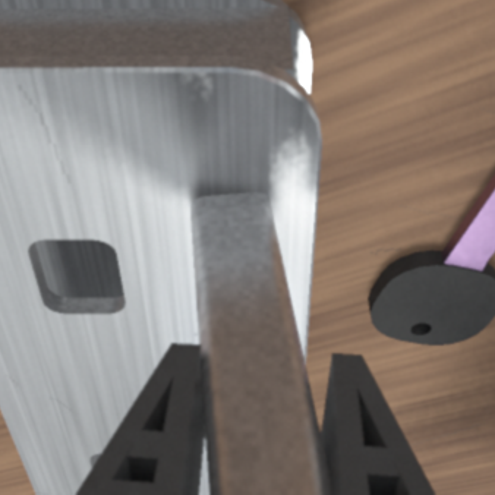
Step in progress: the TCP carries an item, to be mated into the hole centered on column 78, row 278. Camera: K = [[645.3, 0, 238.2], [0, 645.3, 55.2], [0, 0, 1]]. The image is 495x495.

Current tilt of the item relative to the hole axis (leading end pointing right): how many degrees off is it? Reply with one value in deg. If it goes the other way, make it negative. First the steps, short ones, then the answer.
Leading end at (230,234)
20 mm back along its center line: (251,382)
If it were straight, that would be at (225,387)
The difference has a component of 23.3 px right
At about 9.64 px/mm, that's 23.3 / 9.64 = 2.4 mm
Its back end leans asin(2.4 / 20) = 7° that way, so its leading end points left
So: -7

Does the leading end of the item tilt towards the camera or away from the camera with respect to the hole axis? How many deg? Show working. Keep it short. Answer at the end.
Leading end at (230,234)
20 mm back along its center line: (251,382)
If it were straight, that would be at (225,387)
The difference has a component of 6.2 px towards the camera
At about 5.5 px/mm, that's 6.2 / 5.5 = 1.1 mm
Its back end leans asin(1.1 / 20) = 3° that way, so its leading end points away from the camera
So: Away, 3°

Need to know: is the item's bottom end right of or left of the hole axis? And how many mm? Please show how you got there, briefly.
Leading end at (230,234), hole at (78,278)
Gap along the axis ≈ 1.0 mm
Pushed straight in, it lands at (231,228)
Its miss has a component of 143.0 px right
Scale that way ≈ 7.45 px/mm
Offset = 143.0 / 7.45 = 19.2 mm
So: Right, 19.2 mm

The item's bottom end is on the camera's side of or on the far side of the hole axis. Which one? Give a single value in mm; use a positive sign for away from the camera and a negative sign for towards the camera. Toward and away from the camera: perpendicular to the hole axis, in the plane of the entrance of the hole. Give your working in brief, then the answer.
Leading end at (230,234), hole at (78,278)
Gap along the axis ≈ 1.0 mm
Pushed straight in, it lands at (231,228)
Its miss has a component of 68.7 px towards the camera
Scale that way ≈ 4.87 px/mm
Offset = 68.7 / 4.87 = 14.1 mm
So: -14.1
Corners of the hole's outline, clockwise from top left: (24,239), (114,239), (127,314), (46,313)
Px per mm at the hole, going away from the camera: 4.5
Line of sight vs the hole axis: 54°
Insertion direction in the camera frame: [0.02, -0.56, 0.83]
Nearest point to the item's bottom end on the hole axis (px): (76,284)
